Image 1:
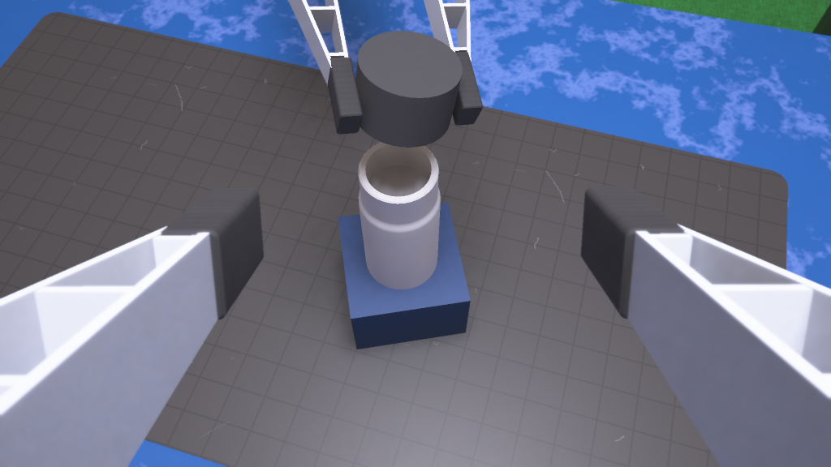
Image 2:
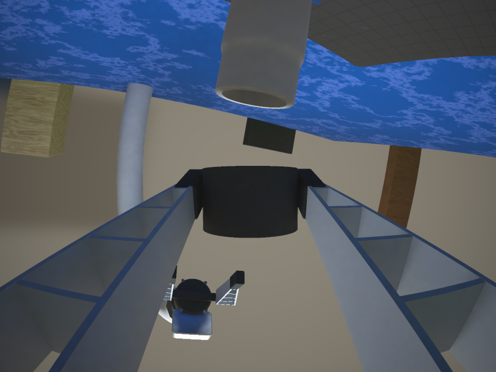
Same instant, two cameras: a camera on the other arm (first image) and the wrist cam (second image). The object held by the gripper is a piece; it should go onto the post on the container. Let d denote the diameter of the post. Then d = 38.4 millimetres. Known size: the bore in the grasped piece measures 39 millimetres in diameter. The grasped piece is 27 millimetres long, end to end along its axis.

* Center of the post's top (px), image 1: [398, 169]
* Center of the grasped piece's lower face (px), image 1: [401, 113]
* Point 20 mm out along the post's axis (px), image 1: [397, 142]
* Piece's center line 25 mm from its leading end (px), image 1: [409, 67]
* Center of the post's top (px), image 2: [254, 99]
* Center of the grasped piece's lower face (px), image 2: [250, 168]
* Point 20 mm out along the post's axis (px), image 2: [247, 139]
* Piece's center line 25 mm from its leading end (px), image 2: [250, 223]
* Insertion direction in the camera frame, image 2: [0.17, -0.98, -0.10]
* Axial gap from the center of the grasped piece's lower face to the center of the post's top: 0.0330 m
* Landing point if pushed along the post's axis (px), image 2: [262, 98]
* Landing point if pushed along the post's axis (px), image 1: [403, 158]
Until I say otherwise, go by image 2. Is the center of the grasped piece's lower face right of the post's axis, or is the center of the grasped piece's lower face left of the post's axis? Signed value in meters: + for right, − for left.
0.0036
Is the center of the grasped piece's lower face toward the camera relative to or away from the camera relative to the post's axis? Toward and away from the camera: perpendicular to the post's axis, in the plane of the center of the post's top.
Toward
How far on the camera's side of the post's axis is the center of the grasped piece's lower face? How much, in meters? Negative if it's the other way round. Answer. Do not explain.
0.0055
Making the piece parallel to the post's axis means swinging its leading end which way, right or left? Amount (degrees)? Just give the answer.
Right, 10°
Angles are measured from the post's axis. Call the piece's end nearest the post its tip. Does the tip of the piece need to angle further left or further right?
Further right
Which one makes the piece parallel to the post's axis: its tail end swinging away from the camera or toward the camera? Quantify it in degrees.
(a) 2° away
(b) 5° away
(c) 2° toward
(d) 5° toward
b
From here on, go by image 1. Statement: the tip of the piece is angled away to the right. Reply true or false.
false
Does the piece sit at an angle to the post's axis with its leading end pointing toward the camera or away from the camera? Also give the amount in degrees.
Toward, 7°
